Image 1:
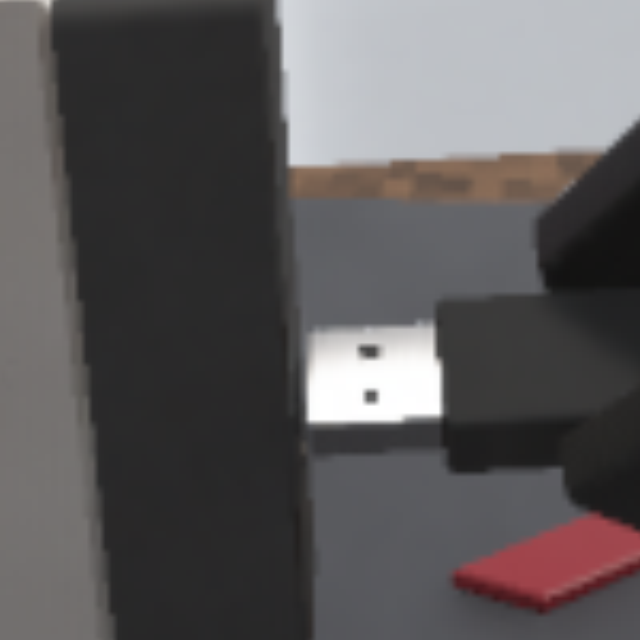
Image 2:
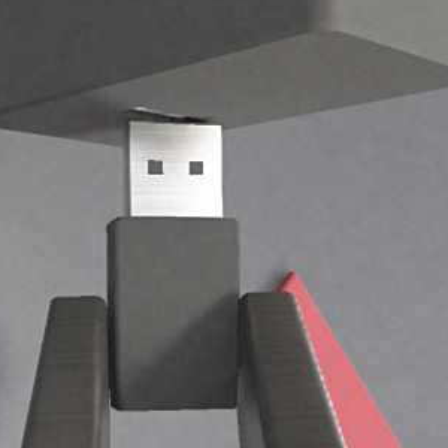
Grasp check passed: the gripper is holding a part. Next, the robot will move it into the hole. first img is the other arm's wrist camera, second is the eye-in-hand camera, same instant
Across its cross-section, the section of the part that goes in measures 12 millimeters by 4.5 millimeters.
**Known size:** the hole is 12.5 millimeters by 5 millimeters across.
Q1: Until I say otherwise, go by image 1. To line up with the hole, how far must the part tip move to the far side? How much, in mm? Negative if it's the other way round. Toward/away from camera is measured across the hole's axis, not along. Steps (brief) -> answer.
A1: Image 1: tip at [309, 393], hole at [299, 399]
Image 2: tip at [171, 125], hole at [161, 117]
Let g be the gap along the axis, d the offset away from image 1's camera, and s the offset downward in image 1
s ≈ -0.5 mm
In image 1 it looks 0.9 mm out along the axis: 1.0 g + 0.04 d = 0.9
In image 2 it looks 1.3 mm across the axis (right is positive): 0.51 d - 0.86 s = 1.3
Solving: g = 0.8 mm, d = 1.7 mm
So: -1.7
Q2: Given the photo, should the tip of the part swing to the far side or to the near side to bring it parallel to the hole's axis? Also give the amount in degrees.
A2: 0 deg
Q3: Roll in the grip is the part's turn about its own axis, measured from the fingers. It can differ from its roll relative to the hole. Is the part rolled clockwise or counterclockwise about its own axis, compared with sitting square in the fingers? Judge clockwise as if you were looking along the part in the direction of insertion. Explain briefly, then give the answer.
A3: Across its tip, its midline runs from [308, 347] to [310, 442]
Square in the fingers, that would run from [307, 338] to [311, 450]
So it's rolled about 12° clockwise
So: clockwise
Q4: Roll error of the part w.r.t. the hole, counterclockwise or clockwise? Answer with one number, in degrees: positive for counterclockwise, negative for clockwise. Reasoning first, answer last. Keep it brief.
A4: Across its tip, its midline runs from [308, 347] to [310, 442]
Matched to the hole, that would run from [311, 376] to [308, 411]
So it's rolled about 31° counterclockwise
So: 31
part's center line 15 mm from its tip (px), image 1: [473, 383]
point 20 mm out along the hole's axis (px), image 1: [520, 386]
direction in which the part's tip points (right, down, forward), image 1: [-0.99, 0.05, 0.09]
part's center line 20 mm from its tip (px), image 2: [172, 282]
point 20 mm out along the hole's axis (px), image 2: [162, 275]
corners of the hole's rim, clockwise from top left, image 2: [111, 113], [138, 107], [210, 120], [182, 126]
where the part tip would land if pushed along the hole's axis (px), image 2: [171, 118]
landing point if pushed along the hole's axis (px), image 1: [300, 394]
